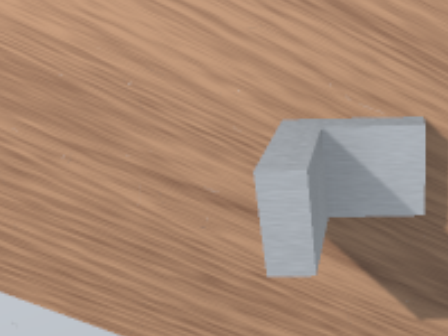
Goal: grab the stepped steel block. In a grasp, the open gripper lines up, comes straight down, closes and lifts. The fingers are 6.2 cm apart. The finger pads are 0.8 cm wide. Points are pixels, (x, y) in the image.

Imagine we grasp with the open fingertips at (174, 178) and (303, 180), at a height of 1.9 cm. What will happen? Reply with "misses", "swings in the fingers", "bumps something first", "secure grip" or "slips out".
bumps something first
